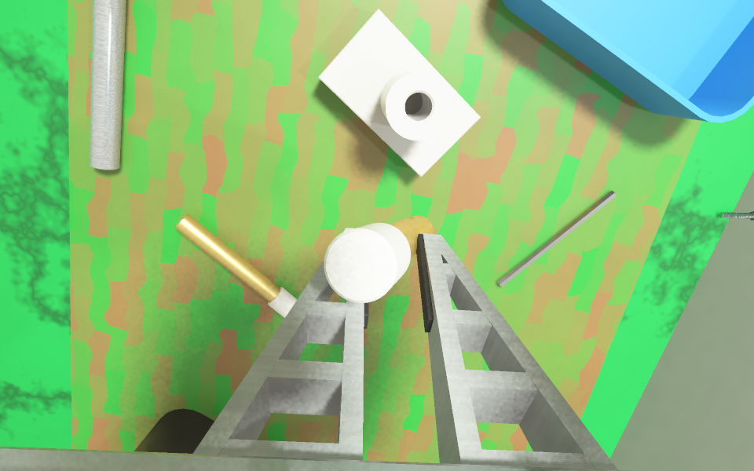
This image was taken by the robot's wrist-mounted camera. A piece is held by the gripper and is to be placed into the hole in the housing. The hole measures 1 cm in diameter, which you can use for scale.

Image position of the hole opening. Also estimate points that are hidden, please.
(418, 106)

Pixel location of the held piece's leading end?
(418, 230)

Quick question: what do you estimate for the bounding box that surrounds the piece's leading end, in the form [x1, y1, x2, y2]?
[404, 216, 431, 244]

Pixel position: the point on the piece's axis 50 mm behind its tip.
(389, 248)

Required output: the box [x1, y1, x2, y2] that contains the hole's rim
[405, 92, 432, 121]

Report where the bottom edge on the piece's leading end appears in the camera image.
(417, 244)

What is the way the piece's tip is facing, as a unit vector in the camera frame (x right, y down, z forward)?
[0.20, -0.08, 0.98]

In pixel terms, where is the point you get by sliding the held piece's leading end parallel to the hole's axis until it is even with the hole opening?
(406, 199)

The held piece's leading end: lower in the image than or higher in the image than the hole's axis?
Lower

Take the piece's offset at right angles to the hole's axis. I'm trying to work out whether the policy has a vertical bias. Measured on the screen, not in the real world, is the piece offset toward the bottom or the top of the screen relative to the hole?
Bottom

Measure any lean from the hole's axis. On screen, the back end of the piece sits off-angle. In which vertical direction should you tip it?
Down

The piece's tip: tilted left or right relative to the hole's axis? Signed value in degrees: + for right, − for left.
+14

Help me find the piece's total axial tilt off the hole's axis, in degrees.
20 deg
